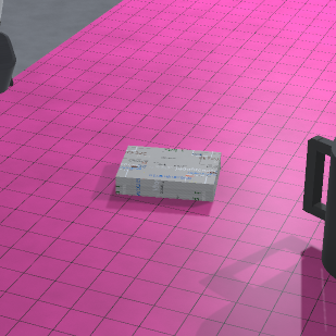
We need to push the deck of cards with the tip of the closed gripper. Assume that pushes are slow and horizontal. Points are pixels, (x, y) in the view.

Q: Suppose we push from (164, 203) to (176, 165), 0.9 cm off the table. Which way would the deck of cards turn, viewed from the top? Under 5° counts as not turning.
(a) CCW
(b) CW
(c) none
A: a
